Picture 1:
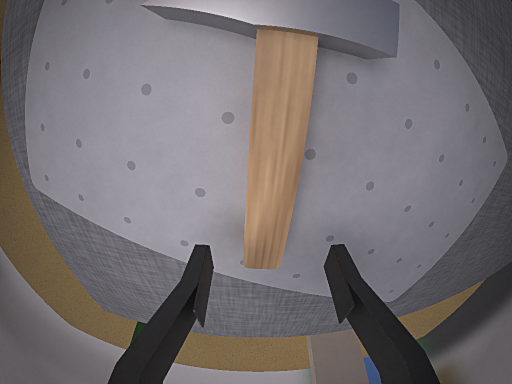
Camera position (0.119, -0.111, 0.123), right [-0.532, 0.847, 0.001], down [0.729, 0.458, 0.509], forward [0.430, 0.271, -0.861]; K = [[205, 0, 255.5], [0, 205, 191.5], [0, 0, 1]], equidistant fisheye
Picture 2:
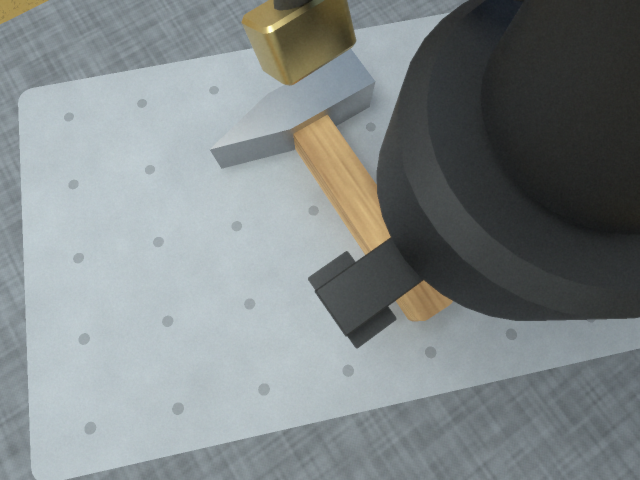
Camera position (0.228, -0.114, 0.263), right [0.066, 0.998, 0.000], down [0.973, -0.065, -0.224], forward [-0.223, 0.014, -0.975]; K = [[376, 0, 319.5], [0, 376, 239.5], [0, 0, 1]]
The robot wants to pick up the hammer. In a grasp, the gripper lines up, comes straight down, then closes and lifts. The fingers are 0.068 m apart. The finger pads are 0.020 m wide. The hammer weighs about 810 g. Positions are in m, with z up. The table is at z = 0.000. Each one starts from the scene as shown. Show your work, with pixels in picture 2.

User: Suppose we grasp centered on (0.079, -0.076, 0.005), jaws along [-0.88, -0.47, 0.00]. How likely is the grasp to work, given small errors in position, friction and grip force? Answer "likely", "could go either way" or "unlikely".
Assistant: Open fingertips: (333, 87) and (382, 156)
Their height above the table: 0.005 m
Way in: a finger hits the hammer at (323, 70).
Answer: unlikely

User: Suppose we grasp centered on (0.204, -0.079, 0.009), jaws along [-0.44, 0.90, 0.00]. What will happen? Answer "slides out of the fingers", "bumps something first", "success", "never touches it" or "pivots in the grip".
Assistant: Open fingertips: (327, 312) and (413, 261)
Their height above the table: 0.009 m
Way in: a finger hits the hammer at (428, 269).
Answer: bumps something first
